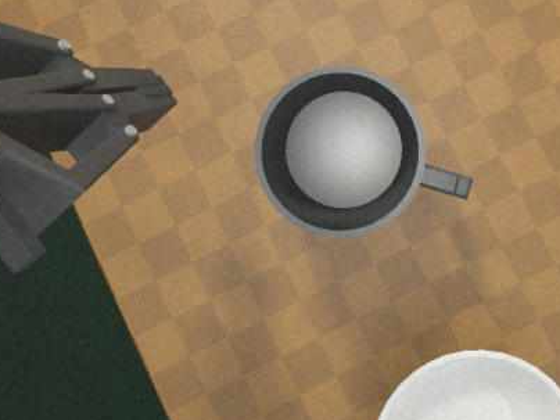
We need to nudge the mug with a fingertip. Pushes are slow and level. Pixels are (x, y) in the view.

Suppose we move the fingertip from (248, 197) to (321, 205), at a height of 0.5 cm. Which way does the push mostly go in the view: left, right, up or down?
right

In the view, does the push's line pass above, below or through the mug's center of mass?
Below it

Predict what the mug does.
It slides, and turns counterclockwise by about 20° (seen from above).
